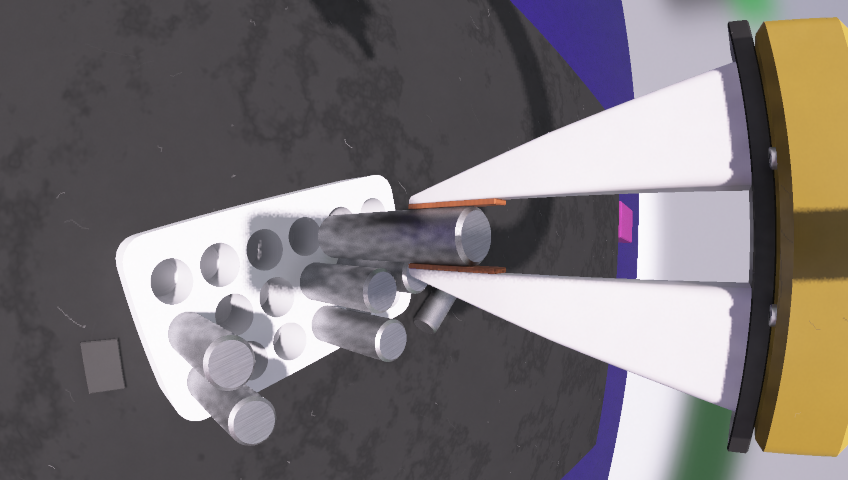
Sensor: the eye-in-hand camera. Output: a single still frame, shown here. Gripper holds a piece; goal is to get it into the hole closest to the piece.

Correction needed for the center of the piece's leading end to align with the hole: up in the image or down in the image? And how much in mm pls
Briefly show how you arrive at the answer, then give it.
Tip at (334, 236), hole at (305, 236)
Gap along the axis ≈ 26.2 mm
Pushed straight in, it lands at (305, 236)
Its miss has a component of 0.2 px up in the image
Scale that way ≈ 1.89 px/mm
Offset = 0.2 / 1.89 = 0.1 mm
Answer: 0.1 mm down
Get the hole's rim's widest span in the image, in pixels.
39
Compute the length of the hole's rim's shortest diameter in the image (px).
32
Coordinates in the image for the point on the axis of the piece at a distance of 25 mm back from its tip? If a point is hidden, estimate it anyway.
(367, 236)
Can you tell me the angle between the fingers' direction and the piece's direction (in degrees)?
0
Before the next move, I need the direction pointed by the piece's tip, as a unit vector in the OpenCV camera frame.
[-0.74, -0.01, 0.68]
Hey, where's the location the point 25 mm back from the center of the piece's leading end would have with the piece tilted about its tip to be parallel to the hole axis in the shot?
(368, 236)
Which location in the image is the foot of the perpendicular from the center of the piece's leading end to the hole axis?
(334, 236)
